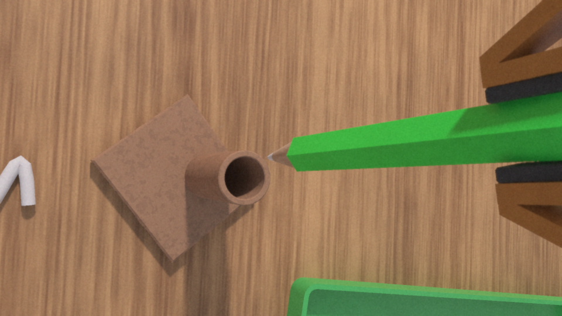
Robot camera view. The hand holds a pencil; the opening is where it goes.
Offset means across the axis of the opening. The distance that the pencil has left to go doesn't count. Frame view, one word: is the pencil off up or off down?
up
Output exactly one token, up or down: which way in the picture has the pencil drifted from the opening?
up
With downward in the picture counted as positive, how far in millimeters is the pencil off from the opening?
-6.5 mm
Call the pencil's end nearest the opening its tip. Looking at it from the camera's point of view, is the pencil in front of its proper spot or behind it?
front
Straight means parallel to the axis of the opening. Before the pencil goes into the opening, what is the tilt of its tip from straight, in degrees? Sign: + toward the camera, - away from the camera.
+3.7°
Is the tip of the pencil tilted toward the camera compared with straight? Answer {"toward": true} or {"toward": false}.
{"toward": true}
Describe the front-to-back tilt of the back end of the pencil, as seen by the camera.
Leaning away from the camera
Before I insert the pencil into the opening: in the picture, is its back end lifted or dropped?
Lifted
